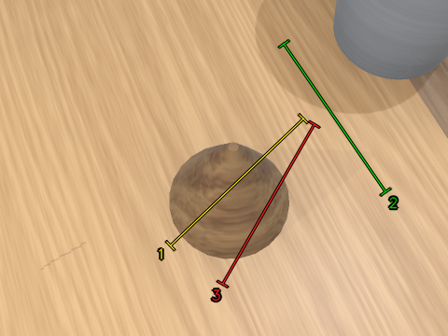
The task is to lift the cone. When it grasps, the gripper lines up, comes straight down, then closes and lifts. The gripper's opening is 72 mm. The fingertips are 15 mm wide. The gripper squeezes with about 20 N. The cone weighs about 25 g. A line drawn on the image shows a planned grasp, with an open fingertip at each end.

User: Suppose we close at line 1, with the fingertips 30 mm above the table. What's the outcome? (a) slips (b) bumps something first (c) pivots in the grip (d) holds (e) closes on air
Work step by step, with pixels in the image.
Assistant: Open fingertips: (170, 245) and (303, 118)
Way in: clear.
The fingers overlap it by 24 mm from their tips.
Width at the pads: 24 mm
Once gripped, the pads press on it about 25° from head-on.
Weight: about 25 g
Center of mass: (230, 187), 3 mm horizontally from the middle of where it's gripped
The pads can hold that.
Answer: d
